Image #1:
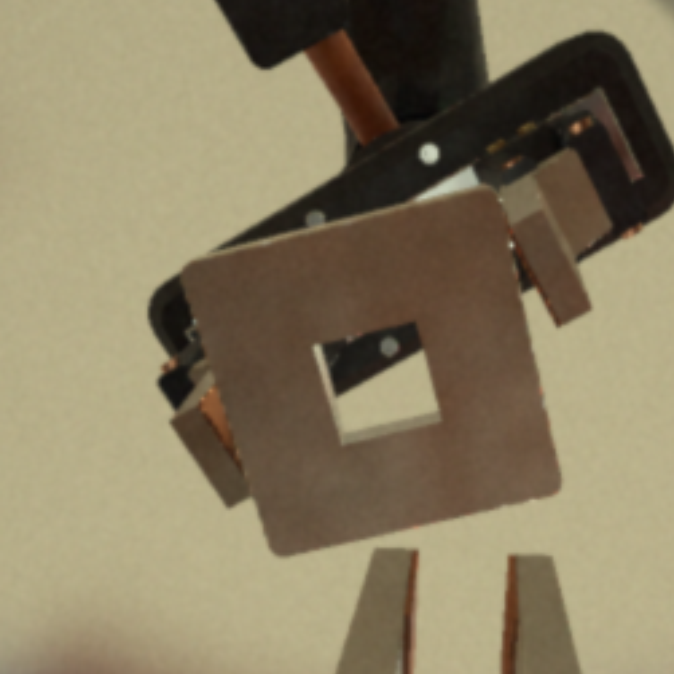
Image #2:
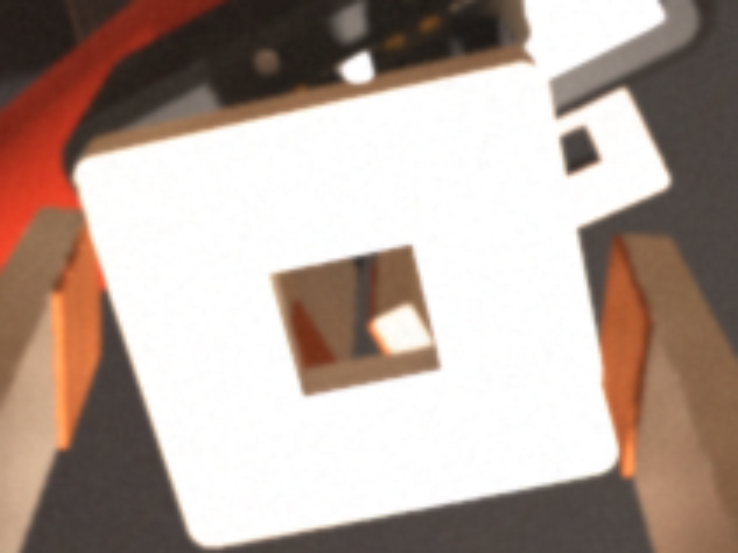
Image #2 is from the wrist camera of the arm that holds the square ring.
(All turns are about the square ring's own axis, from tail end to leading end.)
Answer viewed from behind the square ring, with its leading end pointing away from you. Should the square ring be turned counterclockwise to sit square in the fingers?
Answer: No

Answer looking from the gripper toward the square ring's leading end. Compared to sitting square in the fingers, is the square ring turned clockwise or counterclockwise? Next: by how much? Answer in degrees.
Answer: Counterclockwise, 16°

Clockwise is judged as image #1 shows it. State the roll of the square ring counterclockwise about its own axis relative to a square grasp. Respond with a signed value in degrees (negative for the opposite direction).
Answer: -16

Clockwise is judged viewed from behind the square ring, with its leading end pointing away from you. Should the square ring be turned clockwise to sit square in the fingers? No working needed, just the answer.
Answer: Yes
